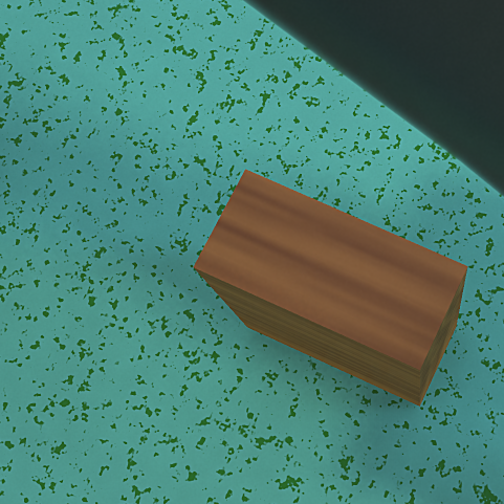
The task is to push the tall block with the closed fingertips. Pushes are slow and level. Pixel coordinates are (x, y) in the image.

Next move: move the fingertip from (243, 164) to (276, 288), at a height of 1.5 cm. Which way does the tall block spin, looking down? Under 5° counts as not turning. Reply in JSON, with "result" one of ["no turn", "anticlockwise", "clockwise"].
{"result": "anticlockwise"}
